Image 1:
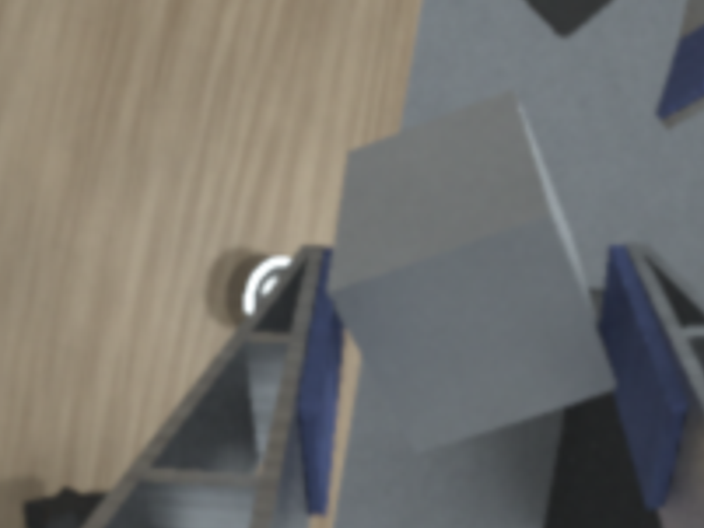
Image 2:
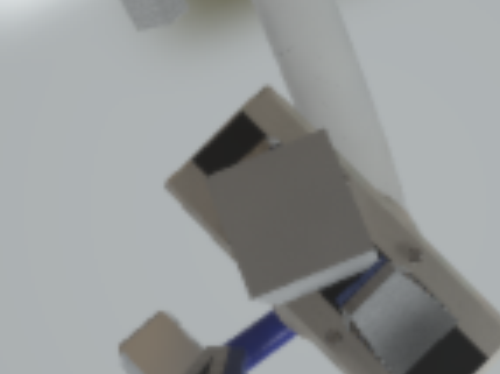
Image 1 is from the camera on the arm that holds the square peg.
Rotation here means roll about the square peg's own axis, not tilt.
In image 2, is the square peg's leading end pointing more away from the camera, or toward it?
Toward

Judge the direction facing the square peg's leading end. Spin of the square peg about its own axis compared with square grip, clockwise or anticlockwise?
Clockwise
